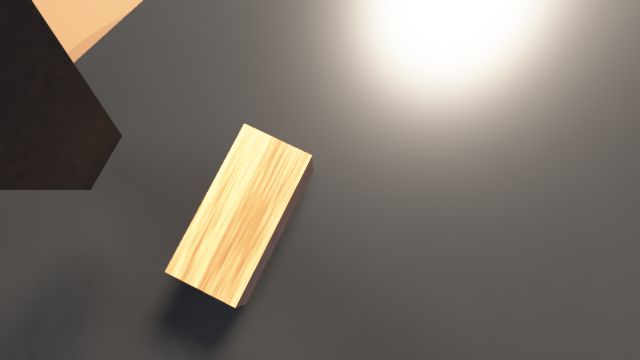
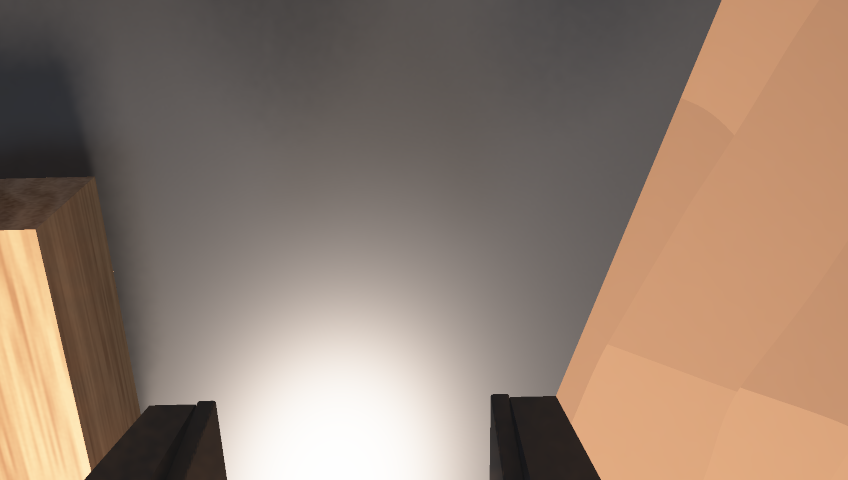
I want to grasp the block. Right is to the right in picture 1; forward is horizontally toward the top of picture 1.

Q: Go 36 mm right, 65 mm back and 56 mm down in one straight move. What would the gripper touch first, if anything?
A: The block
